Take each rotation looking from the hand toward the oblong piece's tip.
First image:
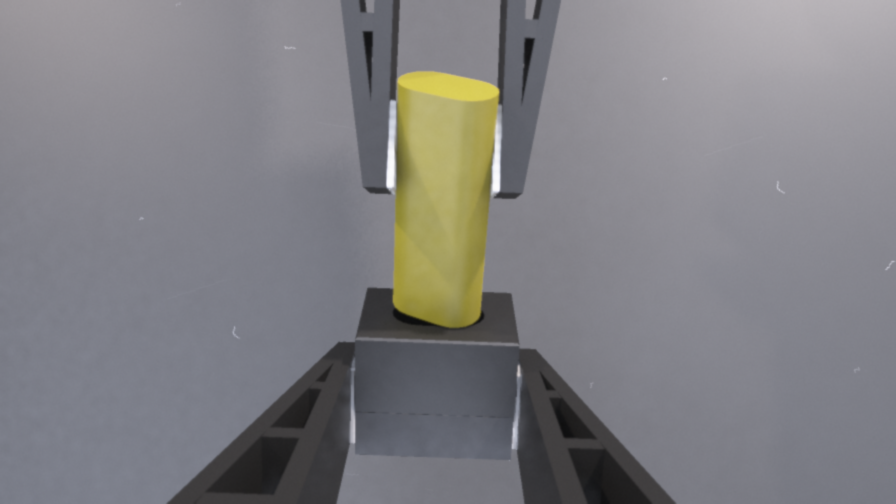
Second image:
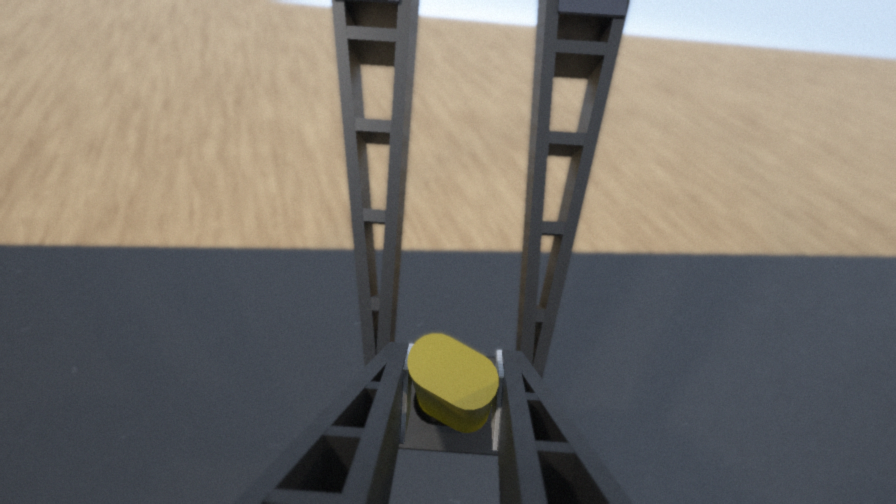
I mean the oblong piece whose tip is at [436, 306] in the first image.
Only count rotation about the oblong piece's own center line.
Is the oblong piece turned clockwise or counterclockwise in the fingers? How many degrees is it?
clockwise, 26 degrees
